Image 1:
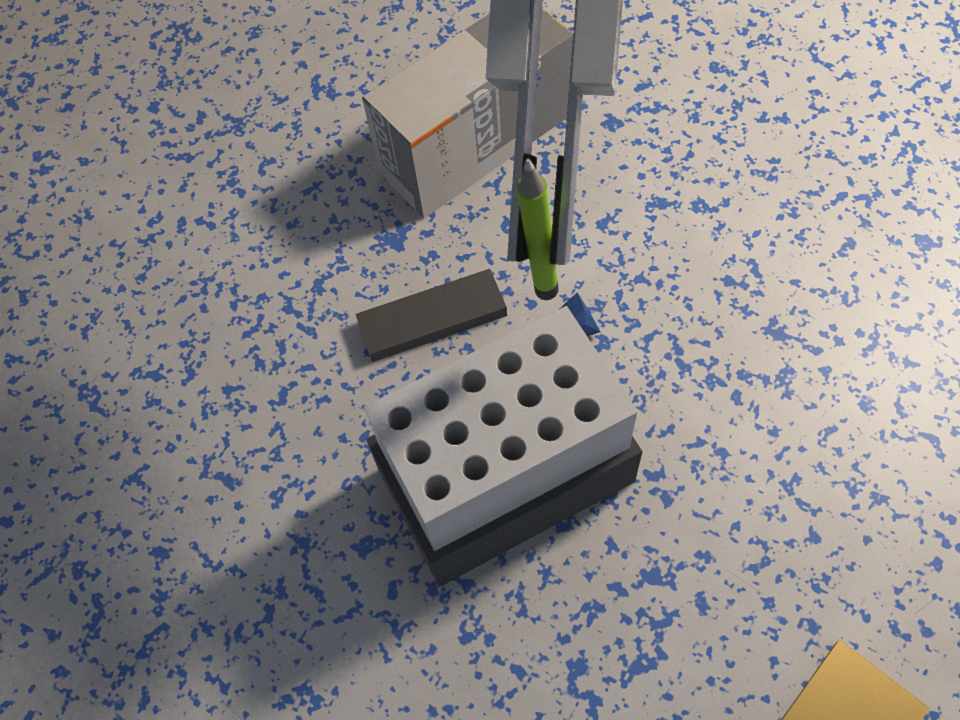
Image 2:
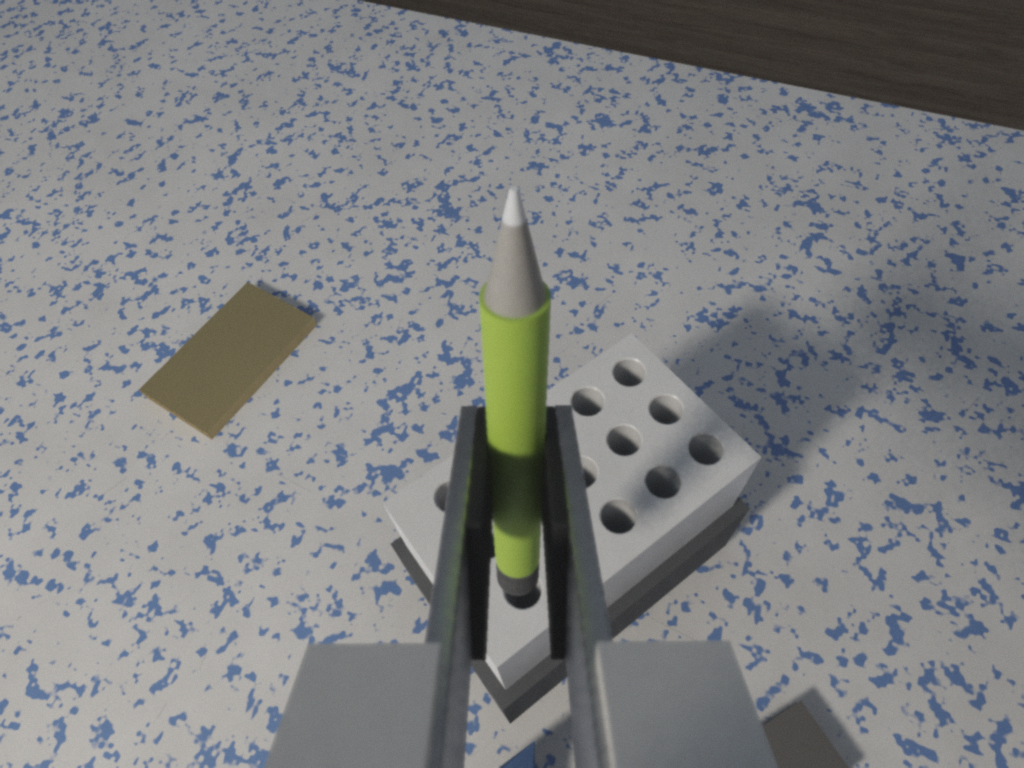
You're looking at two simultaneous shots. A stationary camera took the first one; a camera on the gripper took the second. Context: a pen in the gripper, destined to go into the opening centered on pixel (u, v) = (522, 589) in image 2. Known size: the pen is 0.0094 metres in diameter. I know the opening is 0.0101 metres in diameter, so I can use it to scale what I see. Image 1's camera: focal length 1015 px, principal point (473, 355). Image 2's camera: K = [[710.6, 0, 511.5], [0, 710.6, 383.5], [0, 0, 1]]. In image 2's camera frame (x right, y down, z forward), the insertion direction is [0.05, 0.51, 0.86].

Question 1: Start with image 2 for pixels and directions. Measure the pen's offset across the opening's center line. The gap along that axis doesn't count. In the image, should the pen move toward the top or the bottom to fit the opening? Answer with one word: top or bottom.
top
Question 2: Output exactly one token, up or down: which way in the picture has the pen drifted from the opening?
down
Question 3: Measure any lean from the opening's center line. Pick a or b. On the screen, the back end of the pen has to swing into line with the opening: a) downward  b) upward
a
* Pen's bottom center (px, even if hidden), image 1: (546, 290)
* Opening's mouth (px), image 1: (544, 345)
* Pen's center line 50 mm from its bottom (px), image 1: (538, 235)
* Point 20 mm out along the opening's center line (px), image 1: (544, 322)
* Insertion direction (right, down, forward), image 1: [0.06, 0.45, 0.89]
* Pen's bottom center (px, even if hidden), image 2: (517, 577)
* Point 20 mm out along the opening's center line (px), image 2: (519, 567)
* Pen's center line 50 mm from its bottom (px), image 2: (516, 451)
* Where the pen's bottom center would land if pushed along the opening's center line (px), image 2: (523, 613)
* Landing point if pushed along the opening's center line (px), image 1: (546, 331)
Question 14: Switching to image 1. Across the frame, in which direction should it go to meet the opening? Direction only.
left
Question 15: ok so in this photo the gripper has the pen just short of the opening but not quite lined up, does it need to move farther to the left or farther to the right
farther to the left
